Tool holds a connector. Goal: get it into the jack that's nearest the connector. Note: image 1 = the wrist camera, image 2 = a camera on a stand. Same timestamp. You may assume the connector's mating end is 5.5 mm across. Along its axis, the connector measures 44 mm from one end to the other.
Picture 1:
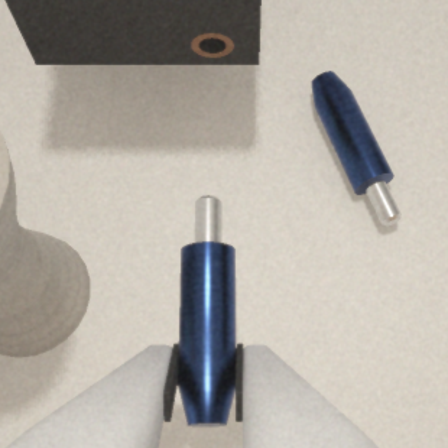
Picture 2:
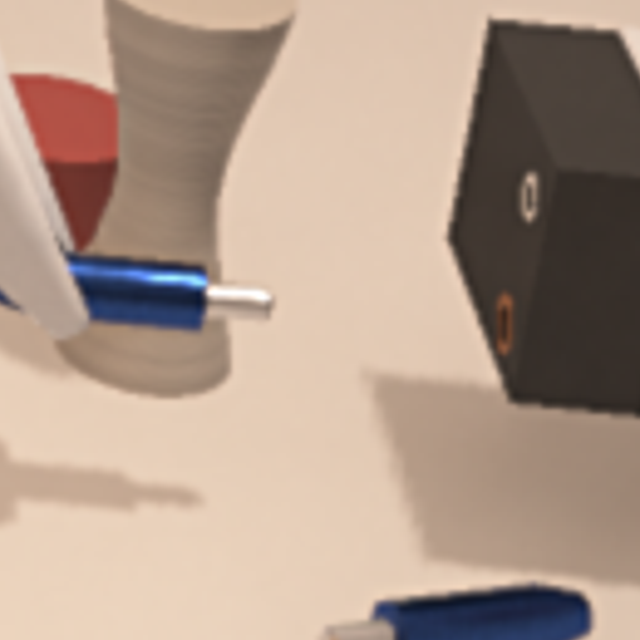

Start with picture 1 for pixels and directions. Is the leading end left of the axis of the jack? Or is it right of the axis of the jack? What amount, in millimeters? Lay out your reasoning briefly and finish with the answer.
Leading end at x=208, y=198, jack at x=212, y=45
Gap along the axis ≈ 36.5 mm
Pushed straight in, it lands at x=211, y=48
Its miss has a component of 0.7 px left
Scale that way ≈ 4.47 px/mm
Offset = 0.7 / 4.47 = 0.2 mm
So: left, 0.2 mm
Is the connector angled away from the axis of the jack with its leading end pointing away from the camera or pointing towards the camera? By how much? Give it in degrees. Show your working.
If it were straight, the connector would be seen about 68° from end-on
It's seen about 68° from end-on
Its rear end leans 68 - 68 = 0°
So: 0°
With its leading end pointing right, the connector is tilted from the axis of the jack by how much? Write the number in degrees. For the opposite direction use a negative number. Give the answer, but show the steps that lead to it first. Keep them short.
Leading end at x=208, y=198
30 mm back along its center line: x=207, y=346
If it were straight, that would be at x=205, y=346
The difference has a component of 2.4 px right
At about 5.32 px/mm, that's 2.4 / 5.32 = 0.5 mm
Its rear end leans asin(0.5 / 30) = 1° that way, so its leading end points left
So: -1
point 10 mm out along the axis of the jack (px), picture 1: x=211, y=84
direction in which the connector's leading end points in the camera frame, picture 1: [-0.02, -0.91, 0.41]
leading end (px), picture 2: x=270, y=305
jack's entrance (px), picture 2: x=504, y=323
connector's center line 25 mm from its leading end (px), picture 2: x=111, y=289
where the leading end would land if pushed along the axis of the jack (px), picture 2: x=503, y=329
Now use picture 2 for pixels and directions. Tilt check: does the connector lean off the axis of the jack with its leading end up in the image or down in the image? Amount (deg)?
0°
